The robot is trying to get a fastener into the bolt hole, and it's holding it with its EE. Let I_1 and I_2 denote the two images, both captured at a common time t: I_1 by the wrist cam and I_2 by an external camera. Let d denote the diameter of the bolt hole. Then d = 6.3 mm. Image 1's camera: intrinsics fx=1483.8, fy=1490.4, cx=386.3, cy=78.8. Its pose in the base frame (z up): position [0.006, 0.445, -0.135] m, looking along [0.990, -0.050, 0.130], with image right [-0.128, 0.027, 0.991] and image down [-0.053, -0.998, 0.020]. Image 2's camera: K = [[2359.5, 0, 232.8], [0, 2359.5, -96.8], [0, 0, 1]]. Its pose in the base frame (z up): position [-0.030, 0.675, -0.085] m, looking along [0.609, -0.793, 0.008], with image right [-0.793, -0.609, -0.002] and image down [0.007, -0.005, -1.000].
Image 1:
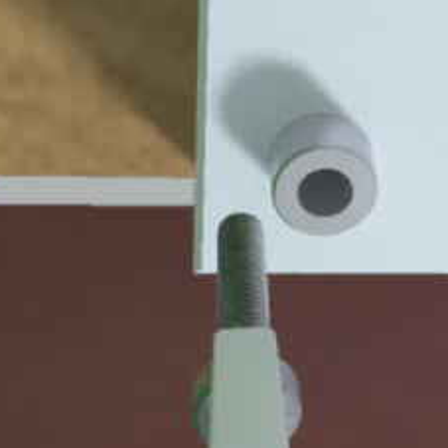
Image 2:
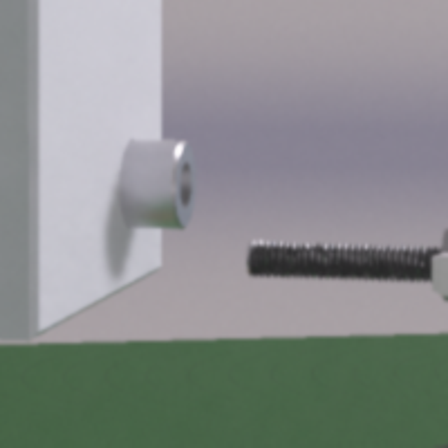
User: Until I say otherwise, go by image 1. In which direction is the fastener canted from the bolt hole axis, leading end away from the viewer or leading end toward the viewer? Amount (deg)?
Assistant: 0.0°
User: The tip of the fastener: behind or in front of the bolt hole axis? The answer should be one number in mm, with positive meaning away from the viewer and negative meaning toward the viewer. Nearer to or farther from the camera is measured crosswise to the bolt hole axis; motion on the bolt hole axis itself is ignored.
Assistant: -2.0
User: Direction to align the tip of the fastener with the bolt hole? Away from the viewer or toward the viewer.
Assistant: Away
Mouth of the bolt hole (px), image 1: (325, 192)
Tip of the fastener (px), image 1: (240, 230)
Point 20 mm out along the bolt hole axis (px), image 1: (339, 298)
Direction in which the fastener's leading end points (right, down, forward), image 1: [-0.11, -0.46, 0.88]
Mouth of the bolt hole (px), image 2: (185, 184)
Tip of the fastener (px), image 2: (250, 259)
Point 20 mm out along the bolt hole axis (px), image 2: (330, 188)
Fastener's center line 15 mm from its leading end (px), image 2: (360, 262)
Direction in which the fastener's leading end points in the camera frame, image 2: [-0.97, 0.00, 0.23]
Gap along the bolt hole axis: 9.2 mm
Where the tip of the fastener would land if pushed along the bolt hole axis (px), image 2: (184, 256)
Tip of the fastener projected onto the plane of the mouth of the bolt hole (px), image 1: (238, 185)
